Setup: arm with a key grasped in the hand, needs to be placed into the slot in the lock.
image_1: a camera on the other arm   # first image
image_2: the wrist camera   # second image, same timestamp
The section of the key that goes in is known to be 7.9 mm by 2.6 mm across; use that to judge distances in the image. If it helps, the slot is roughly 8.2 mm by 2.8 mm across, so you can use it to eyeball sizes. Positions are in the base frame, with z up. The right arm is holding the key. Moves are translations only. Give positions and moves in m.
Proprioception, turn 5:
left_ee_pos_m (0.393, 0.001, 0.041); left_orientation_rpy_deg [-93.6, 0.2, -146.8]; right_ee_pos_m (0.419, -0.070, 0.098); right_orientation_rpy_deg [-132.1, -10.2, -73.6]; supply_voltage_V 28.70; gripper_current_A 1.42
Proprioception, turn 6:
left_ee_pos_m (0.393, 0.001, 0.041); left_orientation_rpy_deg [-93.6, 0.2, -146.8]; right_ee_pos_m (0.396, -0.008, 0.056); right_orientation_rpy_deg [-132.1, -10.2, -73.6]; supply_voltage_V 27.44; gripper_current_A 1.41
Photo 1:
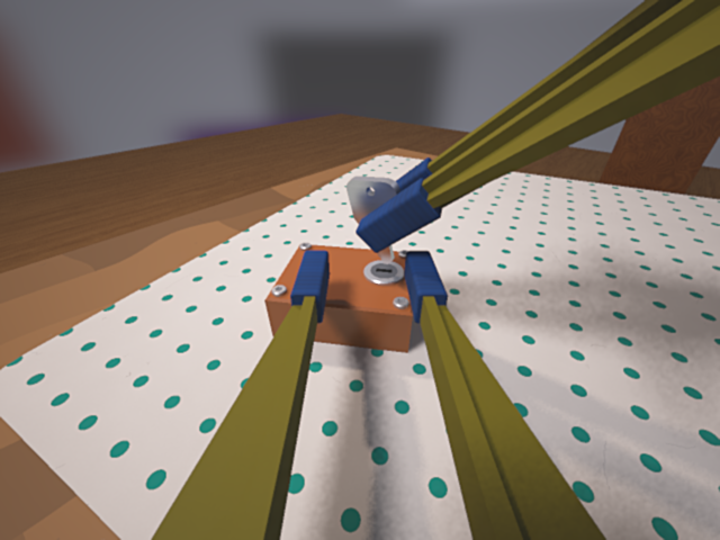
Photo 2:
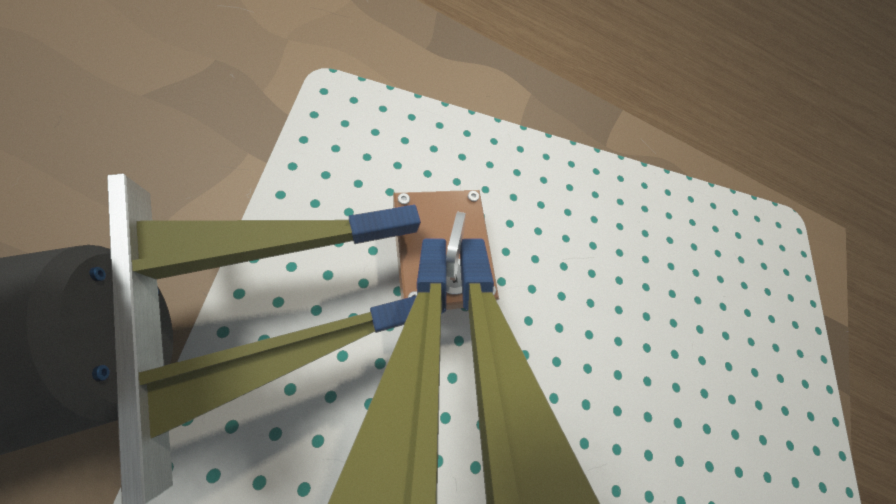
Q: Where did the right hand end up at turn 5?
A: (0.419, -0.070, 0.098)
